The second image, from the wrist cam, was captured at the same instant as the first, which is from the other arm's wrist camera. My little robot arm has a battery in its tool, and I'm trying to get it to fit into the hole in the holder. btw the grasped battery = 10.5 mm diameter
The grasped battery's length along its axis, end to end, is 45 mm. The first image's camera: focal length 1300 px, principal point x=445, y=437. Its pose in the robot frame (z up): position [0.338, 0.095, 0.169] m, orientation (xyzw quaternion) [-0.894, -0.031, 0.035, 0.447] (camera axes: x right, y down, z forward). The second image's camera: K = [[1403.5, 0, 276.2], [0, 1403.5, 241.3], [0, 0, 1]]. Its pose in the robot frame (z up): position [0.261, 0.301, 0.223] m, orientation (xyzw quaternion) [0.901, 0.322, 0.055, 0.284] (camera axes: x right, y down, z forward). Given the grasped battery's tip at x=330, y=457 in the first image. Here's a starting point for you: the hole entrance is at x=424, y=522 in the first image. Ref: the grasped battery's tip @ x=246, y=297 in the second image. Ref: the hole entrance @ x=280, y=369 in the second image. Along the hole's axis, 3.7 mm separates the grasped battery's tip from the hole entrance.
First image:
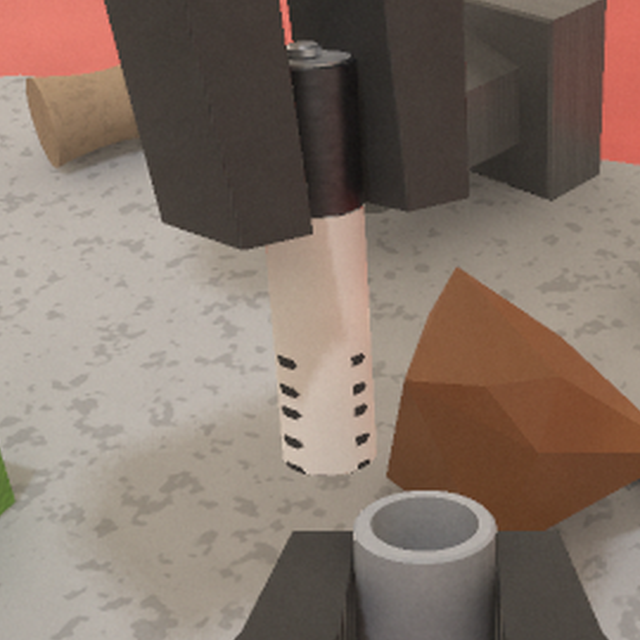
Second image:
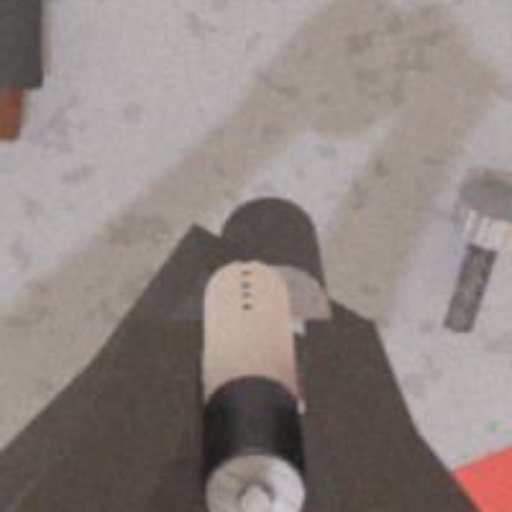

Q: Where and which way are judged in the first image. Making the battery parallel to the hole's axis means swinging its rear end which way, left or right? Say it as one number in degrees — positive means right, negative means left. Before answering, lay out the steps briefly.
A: Tip at x=330, y=457
30 mm back along its center line: x=312, y=197
If it were straight, that would be at x=318, y=198
The difference has a component of 6.3 px left
At about 9.73 px/mm, that's 6.3 / 9.73 = 0.6 mm
Its rear end leans asin(0.6 / 30) = 1° that way, so its tip points right
Answer: 1
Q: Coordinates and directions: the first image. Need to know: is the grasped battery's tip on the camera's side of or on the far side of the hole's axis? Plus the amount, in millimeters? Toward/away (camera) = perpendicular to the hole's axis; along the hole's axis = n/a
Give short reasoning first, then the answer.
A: The first image: tip at x=330, y=457, hole at x=424, y=522
The second image: tip at x=246, y=297, hole at x=280, y=369
Let g be the gap along the axis, d the offset away from the first image's camera, and s the offset to the right in the first image
s ≈ -10.2 mm
In the first image it looks 7.5 mm out along the axis: 0.87 g + 0.5 d + 0.02 s = 7.5
In the second image it looks -9.4 mm out along the axis: 0.51 g - 0.71 d + 0.48 s = -9.4
Solving: g = 3.7 mm, d = 9.0 mm
Answer: 9.0 mm to the far side
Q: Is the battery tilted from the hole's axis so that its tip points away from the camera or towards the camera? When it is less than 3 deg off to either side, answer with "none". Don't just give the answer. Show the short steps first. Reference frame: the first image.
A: If it were straight, the battery would be seen about 63° from end-on
It's seen about 64° from end-on
Its rear end leans 64 - 63 = 1° away from the camera, so its tip points towards the camera
Answer: none
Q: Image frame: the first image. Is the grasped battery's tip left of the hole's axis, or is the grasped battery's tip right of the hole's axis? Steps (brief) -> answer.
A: Tip at x=330, y=457, hole at x=424, y=522
Gap along the axis ≈ 3.7 mm
Pushed straight in, it lands at x=331, y=486
Its miss has a component of 92.0 px left
Scale that way ≈ 8.98 px/mm
Offset = 92.0 / 8.98 = 10.2 mm
Answer: left
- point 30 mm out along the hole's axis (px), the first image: x=422, y=258
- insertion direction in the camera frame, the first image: [0.00, 0.90, 0.44]
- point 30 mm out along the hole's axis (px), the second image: x=293, y=504
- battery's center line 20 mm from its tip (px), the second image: x=249, y=375
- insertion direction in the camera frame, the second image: [-0.05, -0.43, 0.90]
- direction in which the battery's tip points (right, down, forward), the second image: [-0.04, -0.41, 0.91]
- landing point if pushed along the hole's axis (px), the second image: x=245, y=284
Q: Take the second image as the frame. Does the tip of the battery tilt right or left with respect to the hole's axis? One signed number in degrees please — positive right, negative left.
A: 0
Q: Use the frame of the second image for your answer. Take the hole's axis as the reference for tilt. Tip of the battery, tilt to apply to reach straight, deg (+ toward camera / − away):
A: 2°
